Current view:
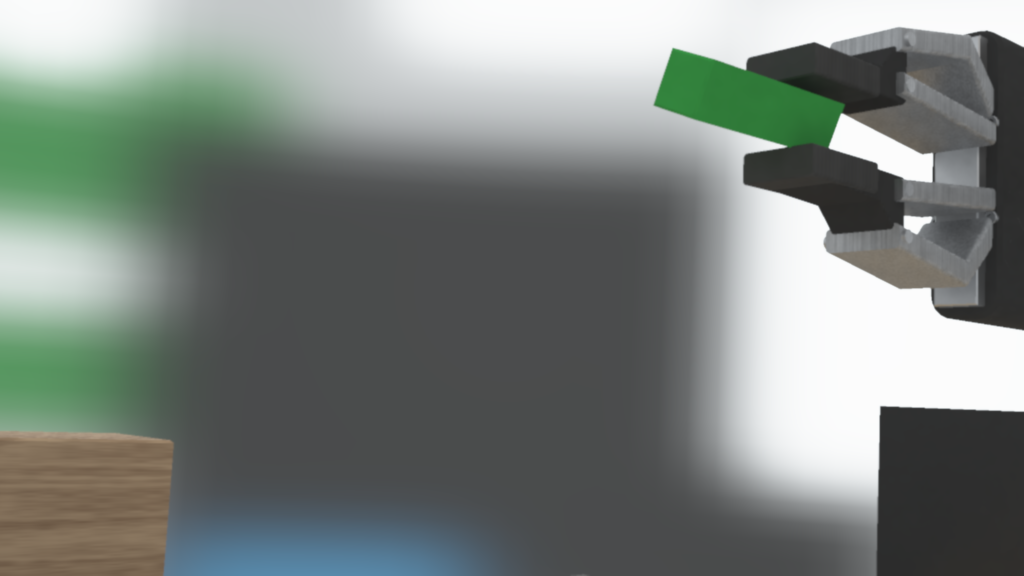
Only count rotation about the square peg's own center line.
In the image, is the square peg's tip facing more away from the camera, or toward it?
Toward

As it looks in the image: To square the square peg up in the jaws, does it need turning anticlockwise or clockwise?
Anticlockwise

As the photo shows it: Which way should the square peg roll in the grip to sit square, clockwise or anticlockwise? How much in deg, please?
Anticlockwise, 23°

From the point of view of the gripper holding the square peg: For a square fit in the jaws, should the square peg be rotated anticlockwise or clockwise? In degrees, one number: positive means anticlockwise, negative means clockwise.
-23

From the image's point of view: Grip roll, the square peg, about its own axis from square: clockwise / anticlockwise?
Clockwise
